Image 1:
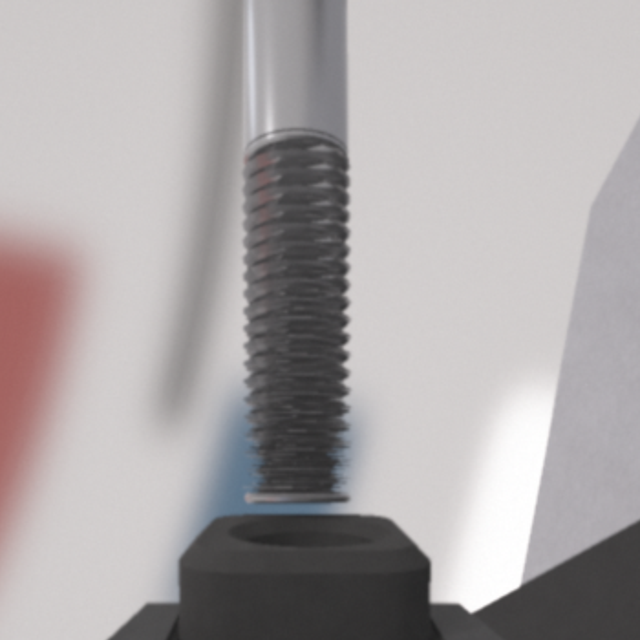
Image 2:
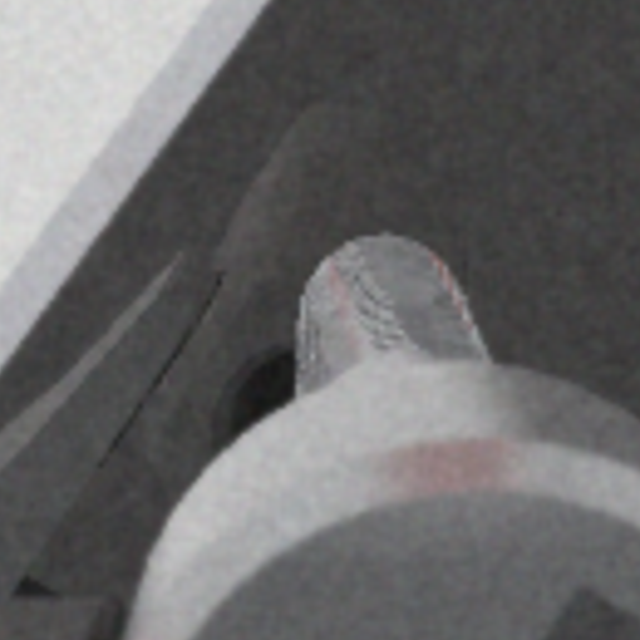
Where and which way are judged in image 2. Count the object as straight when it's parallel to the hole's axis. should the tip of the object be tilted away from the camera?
no
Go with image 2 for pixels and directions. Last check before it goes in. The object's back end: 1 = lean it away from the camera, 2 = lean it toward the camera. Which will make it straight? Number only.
1
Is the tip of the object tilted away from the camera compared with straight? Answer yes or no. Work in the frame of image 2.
yes
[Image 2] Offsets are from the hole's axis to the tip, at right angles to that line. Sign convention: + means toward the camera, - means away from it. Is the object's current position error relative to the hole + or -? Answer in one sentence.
The error is +.
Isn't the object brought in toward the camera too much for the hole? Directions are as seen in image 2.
Yes
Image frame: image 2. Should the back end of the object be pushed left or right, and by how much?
Left, 3°
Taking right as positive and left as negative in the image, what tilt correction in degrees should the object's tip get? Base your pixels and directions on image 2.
3°
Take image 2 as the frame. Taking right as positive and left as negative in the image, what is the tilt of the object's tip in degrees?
-3°
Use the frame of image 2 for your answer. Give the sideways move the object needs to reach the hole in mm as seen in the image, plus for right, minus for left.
-6.9 mm
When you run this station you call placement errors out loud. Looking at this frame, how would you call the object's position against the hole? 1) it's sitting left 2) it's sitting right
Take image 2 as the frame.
2
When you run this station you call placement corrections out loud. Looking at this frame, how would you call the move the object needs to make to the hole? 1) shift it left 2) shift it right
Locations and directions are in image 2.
1
